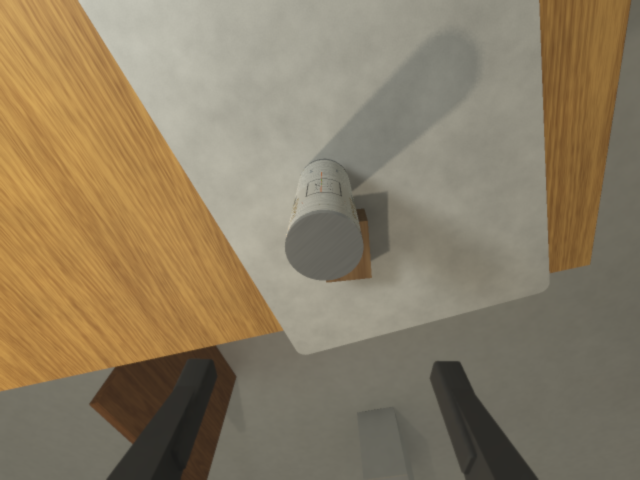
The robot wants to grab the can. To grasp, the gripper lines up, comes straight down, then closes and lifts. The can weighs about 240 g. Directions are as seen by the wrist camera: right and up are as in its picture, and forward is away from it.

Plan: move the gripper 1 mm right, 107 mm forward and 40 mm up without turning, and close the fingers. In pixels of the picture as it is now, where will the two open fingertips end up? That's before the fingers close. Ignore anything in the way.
(269, 245) and (375, 245)

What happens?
It's held firmly, and lifts cleanly.
